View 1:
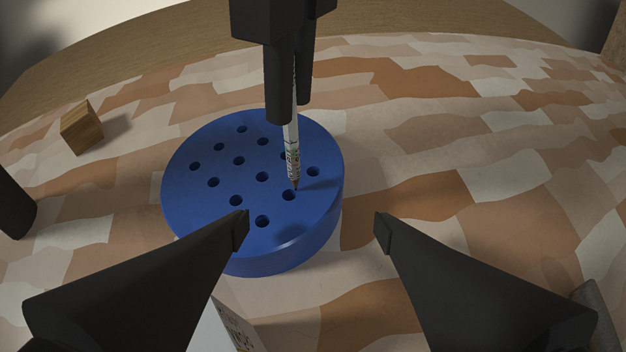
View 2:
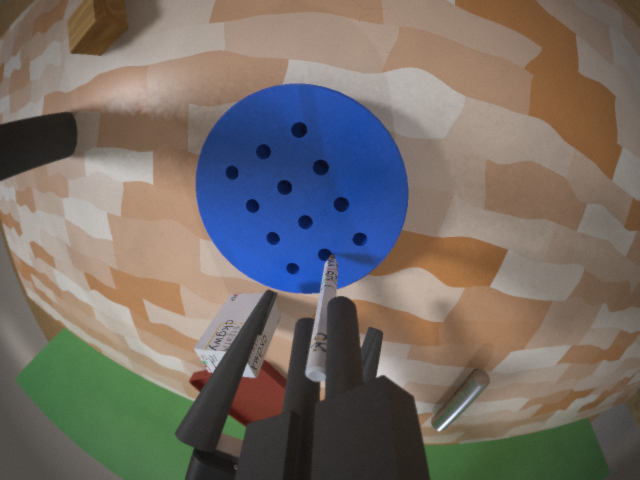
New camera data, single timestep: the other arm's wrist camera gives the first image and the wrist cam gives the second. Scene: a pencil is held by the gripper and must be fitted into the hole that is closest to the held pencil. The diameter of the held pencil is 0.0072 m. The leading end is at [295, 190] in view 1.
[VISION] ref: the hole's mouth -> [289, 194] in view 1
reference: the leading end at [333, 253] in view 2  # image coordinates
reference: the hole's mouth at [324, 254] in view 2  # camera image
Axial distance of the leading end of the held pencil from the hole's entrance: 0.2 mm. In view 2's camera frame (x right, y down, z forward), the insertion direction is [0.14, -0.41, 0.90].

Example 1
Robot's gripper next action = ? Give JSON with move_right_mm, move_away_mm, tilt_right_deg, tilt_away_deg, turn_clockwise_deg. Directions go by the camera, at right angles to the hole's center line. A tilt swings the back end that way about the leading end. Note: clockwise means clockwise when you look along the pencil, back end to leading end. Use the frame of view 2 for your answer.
{"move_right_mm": -4.3, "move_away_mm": 2.0, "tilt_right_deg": -2, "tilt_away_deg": 3, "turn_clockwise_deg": 0}
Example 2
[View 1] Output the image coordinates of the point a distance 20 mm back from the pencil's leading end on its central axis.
[293, 166]
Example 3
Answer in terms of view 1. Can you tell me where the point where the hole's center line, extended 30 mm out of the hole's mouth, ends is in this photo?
[283, 159]
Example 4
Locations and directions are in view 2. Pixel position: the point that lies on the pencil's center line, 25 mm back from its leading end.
[330, 275]
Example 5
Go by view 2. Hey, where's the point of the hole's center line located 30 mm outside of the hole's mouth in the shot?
[317, 284]
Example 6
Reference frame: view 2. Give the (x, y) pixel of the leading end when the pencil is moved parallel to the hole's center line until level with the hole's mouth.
[333, 253]
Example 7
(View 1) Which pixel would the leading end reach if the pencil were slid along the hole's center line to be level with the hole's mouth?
[295, 190]
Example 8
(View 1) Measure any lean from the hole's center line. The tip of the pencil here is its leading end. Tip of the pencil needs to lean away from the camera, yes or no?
Yes
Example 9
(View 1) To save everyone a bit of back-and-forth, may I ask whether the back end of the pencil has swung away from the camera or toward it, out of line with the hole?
Away
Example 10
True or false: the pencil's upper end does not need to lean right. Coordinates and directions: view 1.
true
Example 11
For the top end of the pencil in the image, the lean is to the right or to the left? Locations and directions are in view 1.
right
